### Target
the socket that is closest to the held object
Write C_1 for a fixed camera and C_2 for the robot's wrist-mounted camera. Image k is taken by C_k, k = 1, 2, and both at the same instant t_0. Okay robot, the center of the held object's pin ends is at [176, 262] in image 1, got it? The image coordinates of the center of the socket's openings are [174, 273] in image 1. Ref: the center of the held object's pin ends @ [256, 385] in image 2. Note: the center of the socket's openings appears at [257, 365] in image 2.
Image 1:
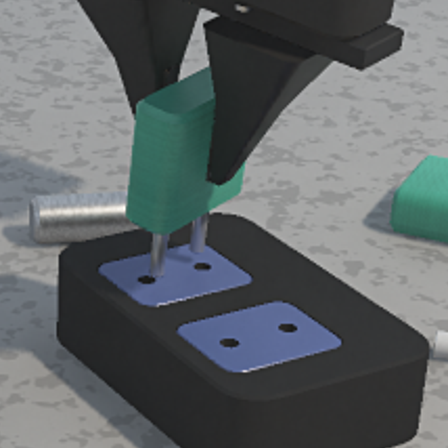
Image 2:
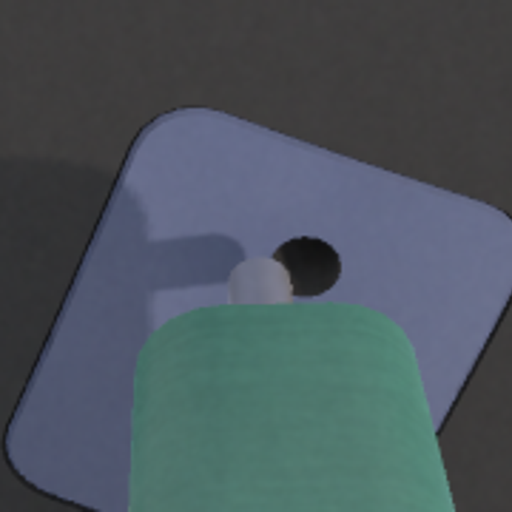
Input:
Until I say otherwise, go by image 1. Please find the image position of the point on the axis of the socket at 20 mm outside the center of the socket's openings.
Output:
[178, 208]

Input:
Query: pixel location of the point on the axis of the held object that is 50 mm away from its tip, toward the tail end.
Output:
[196, 101]

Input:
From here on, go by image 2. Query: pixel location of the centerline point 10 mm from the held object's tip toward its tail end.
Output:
[262, 463]

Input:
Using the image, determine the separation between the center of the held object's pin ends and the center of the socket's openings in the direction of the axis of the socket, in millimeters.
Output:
3.4 mm

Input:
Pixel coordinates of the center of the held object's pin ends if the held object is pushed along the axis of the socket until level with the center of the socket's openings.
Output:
[258, 362]

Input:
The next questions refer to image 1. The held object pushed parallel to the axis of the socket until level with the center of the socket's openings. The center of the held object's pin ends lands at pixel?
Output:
[175, 273]

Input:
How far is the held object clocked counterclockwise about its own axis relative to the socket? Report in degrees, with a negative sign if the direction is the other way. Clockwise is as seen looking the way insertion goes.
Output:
21

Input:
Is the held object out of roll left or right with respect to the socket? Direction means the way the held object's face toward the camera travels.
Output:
right

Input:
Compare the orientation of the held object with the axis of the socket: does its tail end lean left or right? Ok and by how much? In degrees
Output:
right, 3°

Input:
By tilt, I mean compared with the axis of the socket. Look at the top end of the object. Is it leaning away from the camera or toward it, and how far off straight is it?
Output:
Toward the camera, 5 degrees

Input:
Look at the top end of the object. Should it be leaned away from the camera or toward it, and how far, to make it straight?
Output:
Away from the camera, 5 degrees
